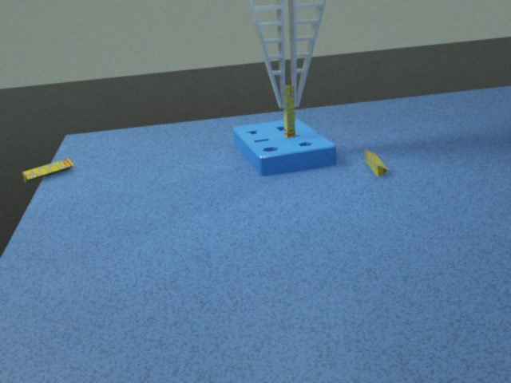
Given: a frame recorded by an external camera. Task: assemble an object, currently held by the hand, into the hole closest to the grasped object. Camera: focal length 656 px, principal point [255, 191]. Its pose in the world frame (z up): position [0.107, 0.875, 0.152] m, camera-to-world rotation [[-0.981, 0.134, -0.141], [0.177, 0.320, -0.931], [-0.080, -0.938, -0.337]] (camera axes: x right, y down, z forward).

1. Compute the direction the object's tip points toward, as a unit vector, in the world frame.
[0.04, 0.00, -1.00]
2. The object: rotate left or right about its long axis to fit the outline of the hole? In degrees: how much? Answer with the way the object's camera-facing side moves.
Unclear from this view: somewhere between 29 degrees left and 12 degrees right. A closer look or another angle would help.
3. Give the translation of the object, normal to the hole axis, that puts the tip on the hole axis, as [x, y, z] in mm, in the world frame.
[-5.2, -2.2, 0.0]
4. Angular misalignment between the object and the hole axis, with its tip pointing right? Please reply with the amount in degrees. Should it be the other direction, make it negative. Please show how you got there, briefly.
Tip at [289, 136]
30 mm back along its center line: [288, 99]
If it were straight, that would be at [286, 99]
The difference has a component of 1.4 px right
At about 1.29 px/mm, that's 1.4 / 1.29 = 1.1 mm
Its tail end leans asin(1.1 / 30) = 2° that way, so its tip points left
So: -2
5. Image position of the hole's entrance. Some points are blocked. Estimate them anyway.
[294, 135]
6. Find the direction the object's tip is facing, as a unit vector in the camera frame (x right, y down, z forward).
[0.04, 0.94, 0.33]
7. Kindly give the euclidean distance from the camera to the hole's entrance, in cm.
52.4 cm
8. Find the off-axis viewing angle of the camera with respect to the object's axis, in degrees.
75
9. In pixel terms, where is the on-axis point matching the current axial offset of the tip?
[294, 135]
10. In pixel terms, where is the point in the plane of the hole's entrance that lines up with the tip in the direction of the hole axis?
[289, 137]
